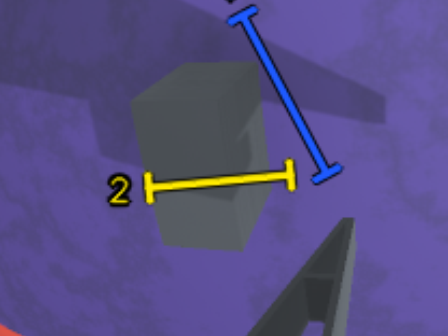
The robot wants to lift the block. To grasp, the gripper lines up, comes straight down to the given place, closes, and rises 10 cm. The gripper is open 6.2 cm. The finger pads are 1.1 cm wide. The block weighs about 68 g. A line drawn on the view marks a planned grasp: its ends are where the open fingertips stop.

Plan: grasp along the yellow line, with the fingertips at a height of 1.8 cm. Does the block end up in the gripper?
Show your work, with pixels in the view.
Open fingertips: (148, 187) and (290, 174)
Way in: clear.
The fingers overlap it by 2.7 cm from their tips.
Width at the pads: 3.2 cm
Once gripped, the pads press on it about 5° from head-on.
Weight: about 68 g
Center of mass: (209, 151), 1.5 cm horizontally from the middle of where it's gripped
The pads can hold that.
Answer: Yes
